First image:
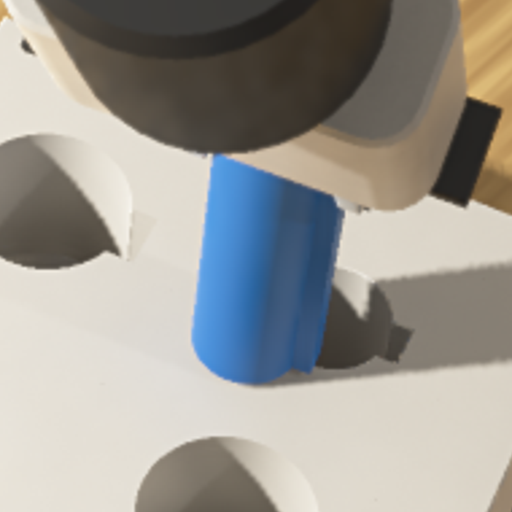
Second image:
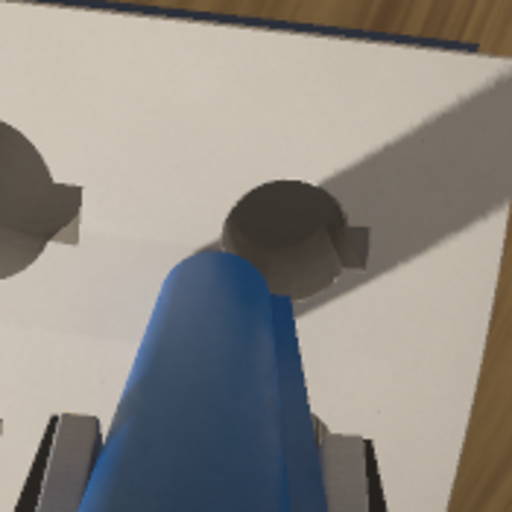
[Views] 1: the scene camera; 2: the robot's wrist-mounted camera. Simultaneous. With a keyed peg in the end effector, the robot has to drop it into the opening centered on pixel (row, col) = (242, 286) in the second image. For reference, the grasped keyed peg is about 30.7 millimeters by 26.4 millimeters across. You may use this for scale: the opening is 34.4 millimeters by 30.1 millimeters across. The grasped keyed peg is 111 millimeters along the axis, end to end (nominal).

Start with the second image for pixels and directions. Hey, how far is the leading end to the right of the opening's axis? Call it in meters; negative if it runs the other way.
-0.017
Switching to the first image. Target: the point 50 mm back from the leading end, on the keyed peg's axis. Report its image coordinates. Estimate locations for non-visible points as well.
(264, 213)
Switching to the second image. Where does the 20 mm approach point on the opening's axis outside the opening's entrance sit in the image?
(291, 265)
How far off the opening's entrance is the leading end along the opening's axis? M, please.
0.001 m
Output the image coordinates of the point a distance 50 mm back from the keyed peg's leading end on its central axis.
(203, 393)
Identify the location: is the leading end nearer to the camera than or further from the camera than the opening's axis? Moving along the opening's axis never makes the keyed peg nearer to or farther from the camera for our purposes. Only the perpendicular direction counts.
Further
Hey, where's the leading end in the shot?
(215, 302)
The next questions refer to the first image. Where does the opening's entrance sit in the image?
(330, 316)
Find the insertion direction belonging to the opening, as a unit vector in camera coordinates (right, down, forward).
[-0.05, 0.65, 0.76]
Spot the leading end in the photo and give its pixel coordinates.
(246, 340)
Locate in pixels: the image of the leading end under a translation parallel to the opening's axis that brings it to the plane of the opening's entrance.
(245, 343)
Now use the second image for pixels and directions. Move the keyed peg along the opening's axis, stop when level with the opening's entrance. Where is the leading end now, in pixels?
(215, 300)
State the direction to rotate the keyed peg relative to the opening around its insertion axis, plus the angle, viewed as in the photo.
clockwise, 2.4°
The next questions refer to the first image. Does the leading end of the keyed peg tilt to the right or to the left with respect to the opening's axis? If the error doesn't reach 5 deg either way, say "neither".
neither
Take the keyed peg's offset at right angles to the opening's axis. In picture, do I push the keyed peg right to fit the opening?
Yes
